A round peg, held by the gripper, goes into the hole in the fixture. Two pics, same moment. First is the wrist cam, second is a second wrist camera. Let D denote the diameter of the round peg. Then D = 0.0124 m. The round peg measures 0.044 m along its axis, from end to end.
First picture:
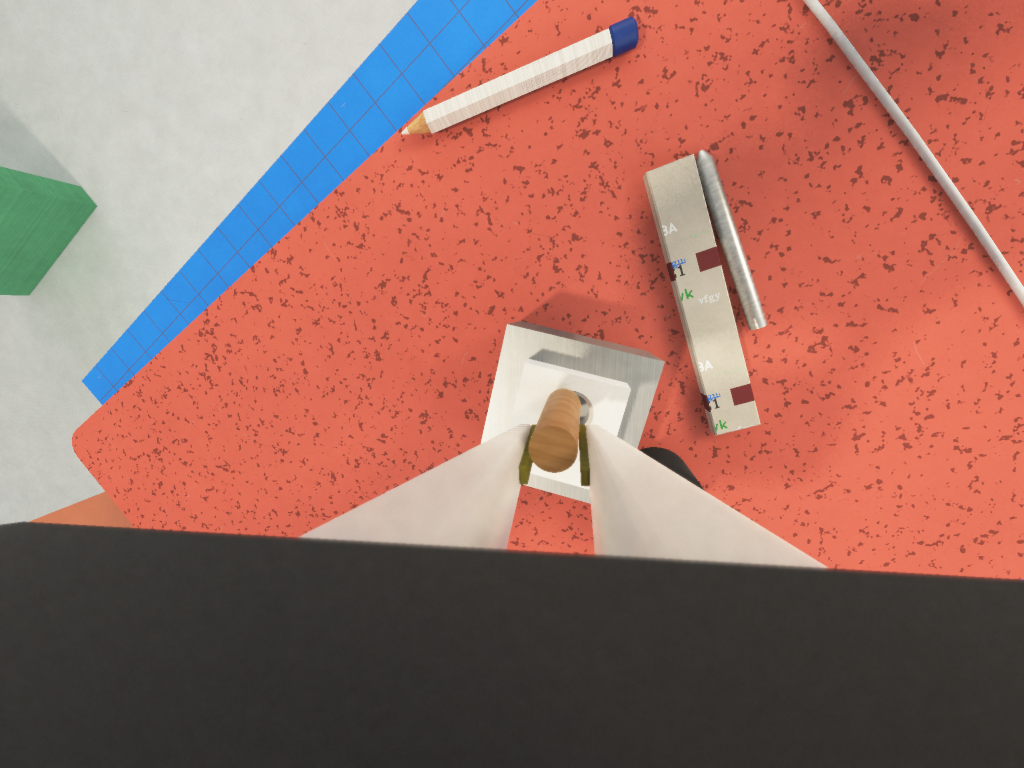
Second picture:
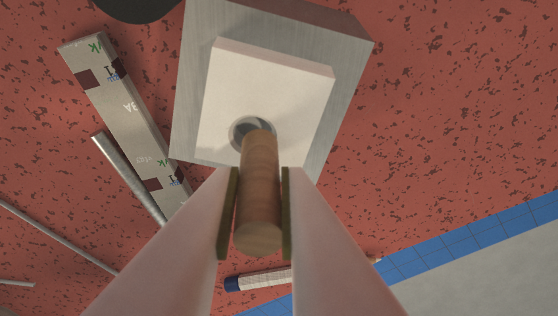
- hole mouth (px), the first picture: (570, 413)
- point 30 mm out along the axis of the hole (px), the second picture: (245, 193)

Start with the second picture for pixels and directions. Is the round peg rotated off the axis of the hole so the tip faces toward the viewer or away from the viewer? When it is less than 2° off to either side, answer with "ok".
ok
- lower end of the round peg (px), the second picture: (259, 144)
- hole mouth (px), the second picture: (252, 136)
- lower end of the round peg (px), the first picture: (563, 405)
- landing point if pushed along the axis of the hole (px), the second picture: (259, 144)

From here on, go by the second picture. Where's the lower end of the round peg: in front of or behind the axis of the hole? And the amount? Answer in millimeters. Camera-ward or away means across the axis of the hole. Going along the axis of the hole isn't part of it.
behind, 3 mm

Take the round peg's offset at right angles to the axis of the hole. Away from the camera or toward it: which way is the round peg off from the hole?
away
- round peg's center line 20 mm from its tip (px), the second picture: (259, 179)

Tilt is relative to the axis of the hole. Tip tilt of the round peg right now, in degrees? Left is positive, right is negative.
+2°

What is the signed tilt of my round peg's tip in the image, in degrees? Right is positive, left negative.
-2°
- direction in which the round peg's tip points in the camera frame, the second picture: [-0.04, -0.55, 0.83]
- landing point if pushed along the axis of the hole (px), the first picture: (563, 405)
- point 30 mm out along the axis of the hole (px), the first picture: (569, 440)
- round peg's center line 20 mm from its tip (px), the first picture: (559, 421)
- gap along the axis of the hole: 0 mm

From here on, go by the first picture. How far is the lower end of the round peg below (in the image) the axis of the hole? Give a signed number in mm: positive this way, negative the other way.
-3

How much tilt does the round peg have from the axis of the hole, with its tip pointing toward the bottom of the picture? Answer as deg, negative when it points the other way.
-1

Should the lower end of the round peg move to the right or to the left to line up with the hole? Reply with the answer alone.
right

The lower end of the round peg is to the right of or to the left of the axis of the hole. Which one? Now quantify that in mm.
left, 3 mm
